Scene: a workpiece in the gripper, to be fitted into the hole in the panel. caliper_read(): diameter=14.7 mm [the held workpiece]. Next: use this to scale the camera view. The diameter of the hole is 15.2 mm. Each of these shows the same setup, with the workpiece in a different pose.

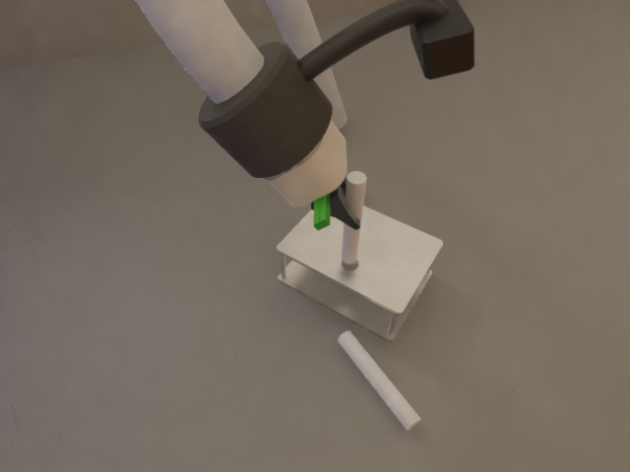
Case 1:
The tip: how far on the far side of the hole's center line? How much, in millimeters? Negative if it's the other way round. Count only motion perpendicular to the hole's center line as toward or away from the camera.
-1.9

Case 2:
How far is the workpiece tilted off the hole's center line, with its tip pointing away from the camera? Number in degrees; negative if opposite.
1.3

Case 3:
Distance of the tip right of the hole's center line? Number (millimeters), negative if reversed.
-1.7

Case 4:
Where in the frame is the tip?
[349, 257]

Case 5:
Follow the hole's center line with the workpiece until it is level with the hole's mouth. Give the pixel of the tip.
[348, 265]

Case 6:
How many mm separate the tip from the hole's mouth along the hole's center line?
11.2 mm

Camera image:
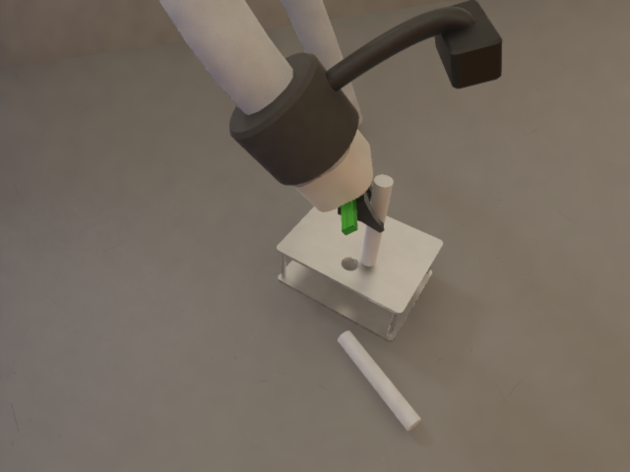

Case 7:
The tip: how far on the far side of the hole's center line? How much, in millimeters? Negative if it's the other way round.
4.2

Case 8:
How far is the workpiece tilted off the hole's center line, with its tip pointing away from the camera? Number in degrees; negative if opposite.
0.0

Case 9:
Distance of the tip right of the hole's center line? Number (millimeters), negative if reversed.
16.3

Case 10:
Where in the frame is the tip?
[368, 260]

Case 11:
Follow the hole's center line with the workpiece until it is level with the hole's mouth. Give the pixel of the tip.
[367, 263]

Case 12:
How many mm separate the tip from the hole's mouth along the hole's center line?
5.0 mm

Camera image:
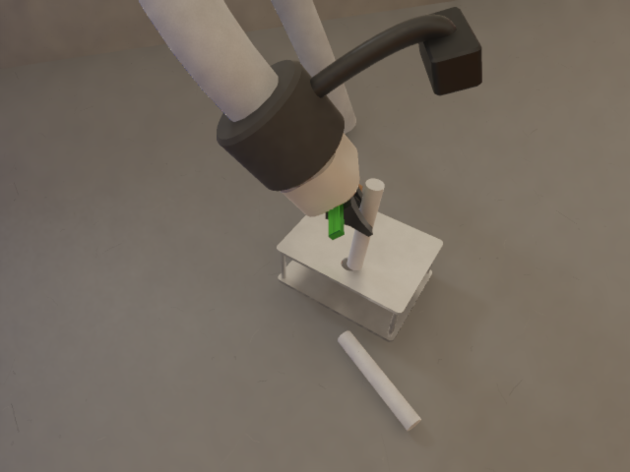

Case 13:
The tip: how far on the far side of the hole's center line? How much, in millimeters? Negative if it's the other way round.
-0.6

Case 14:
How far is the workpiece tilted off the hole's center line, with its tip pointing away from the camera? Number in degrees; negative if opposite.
-2.2

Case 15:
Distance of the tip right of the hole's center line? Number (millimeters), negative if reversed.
4.5

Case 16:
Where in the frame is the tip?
[354, 264]

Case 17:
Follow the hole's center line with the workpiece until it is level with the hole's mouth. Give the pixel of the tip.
[354, 265]

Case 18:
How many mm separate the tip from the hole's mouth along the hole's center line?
1.0 mm

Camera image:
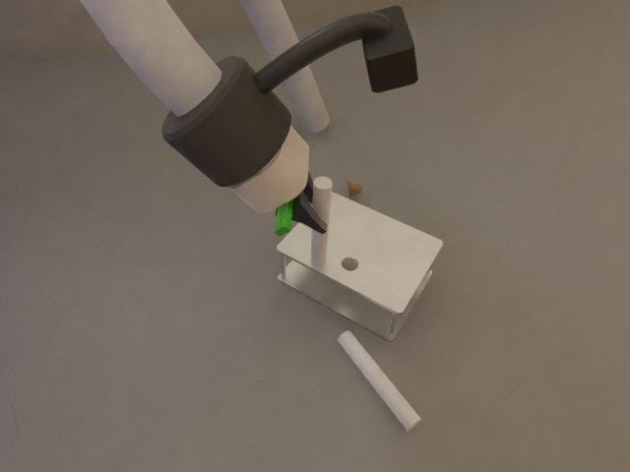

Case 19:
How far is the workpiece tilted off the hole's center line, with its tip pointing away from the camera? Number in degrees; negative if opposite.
0.0

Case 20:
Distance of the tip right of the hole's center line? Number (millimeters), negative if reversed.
-29.7

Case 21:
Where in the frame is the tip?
[318, 260]

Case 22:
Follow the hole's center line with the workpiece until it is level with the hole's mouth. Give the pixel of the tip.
[318, 261]

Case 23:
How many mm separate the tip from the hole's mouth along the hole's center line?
0.1 mm

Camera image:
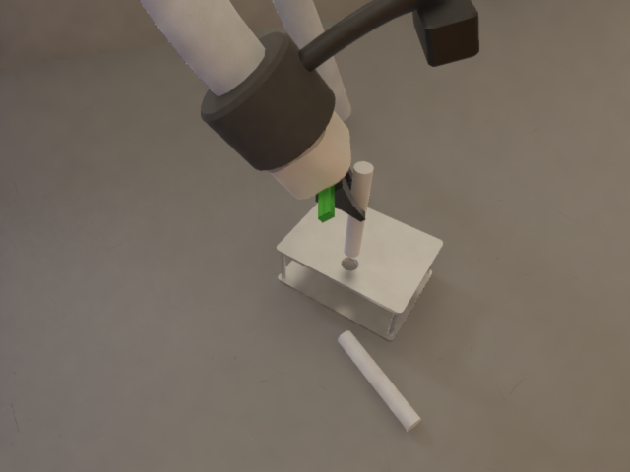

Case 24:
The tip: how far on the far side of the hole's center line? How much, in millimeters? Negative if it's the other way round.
0.0

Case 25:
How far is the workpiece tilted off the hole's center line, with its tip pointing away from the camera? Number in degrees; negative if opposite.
0.0

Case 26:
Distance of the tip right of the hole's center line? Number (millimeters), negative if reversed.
0.0

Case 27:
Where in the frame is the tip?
[351, 251]

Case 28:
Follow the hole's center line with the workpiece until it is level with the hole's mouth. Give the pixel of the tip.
[350, 263]

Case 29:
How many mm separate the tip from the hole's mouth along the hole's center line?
18.0 mm

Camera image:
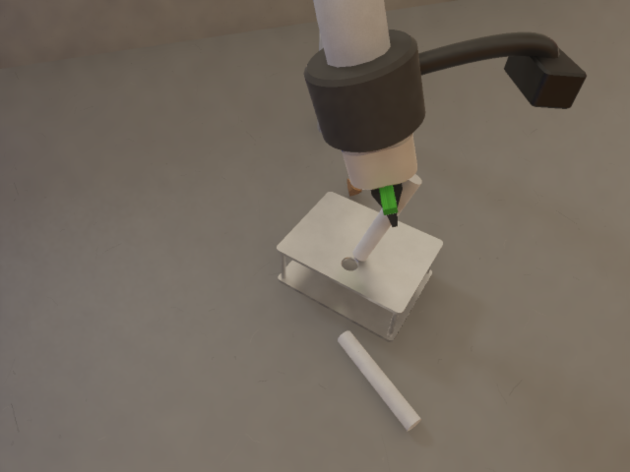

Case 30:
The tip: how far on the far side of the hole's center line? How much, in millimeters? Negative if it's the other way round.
8.3

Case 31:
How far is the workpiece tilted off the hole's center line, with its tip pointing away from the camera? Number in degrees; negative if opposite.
-7.6

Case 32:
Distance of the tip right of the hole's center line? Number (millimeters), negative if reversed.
7.8

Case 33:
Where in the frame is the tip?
[359, 255]

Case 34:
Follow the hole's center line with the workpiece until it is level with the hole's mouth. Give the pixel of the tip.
[359, 258]

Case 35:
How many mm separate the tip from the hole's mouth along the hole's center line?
5.0 mm

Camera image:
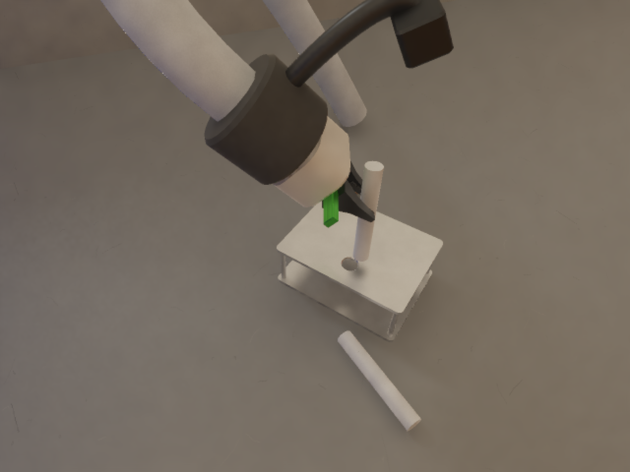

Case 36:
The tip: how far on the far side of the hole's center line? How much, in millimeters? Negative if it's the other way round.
1.9

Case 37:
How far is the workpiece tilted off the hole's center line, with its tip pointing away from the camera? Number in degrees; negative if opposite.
-6.4

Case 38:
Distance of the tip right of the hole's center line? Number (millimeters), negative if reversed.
8.6

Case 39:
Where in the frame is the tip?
[360, 255]

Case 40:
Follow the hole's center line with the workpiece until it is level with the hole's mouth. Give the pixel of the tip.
[359, 263]

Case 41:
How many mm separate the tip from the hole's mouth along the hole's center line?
11.7 mm

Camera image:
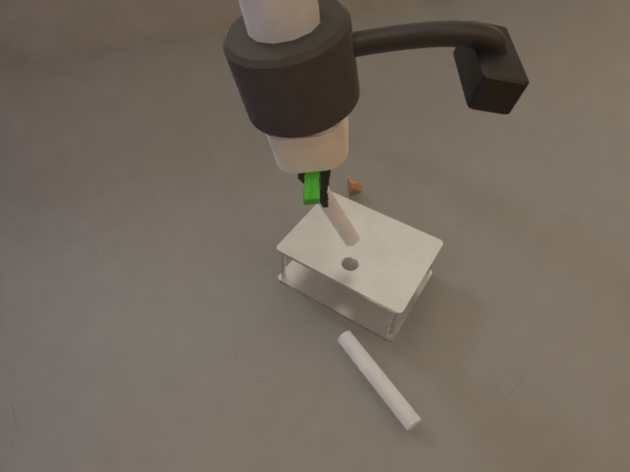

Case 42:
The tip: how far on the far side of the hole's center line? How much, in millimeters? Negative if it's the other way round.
3.1

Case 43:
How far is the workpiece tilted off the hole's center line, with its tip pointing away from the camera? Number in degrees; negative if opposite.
-3.5

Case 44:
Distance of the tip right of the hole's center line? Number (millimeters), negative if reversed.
-0.8

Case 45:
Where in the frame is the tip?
[352, 240]

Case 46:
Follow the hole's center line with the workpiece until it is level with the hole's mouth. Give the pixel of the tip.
[349, 261]

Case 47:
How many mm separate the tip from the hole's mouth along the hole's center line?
29.3 mm
